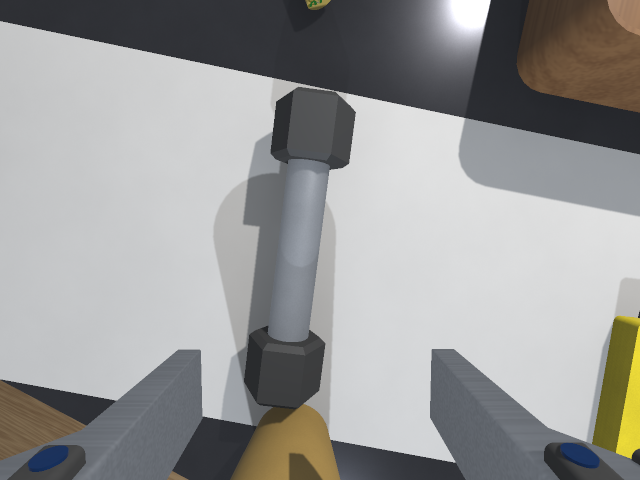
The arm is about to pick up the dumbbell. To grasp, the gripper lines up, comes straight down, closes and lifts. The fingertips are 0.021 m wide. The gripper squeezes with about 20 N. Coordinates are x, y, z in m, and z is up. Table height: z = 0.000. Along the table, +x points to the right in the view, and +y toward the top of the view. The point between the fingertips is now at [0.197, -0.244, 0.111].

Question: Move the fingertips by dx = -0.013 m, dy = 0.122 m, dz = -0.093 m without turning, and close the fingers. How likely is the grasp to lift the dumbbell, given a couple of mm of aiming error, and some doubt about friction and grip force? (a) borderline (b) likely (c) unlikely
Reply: c
